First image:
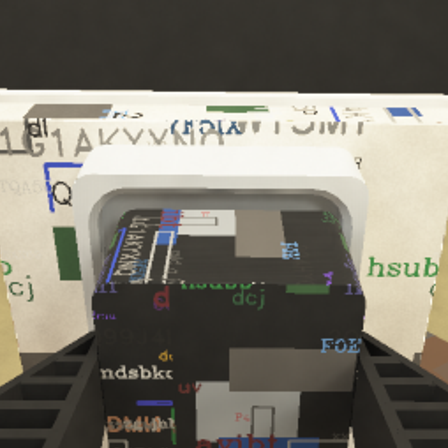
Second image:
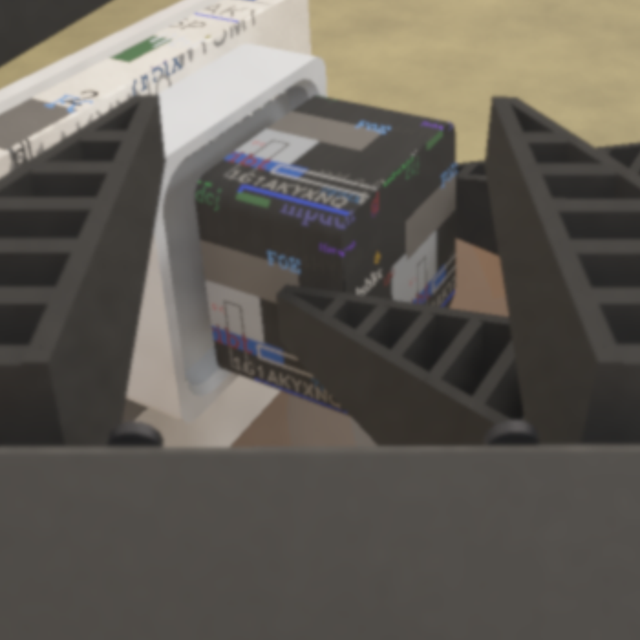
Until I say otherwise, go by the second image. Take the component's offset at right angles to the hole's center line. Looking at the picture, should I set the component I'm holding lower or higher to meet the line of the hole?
lower

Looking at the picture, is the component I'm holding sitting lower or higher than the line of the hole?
higher

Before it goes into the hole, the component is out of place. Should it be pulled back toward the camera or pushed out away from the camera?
Pulled back

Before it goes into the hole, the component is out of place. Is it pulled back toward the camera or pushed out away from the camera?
Pushed out
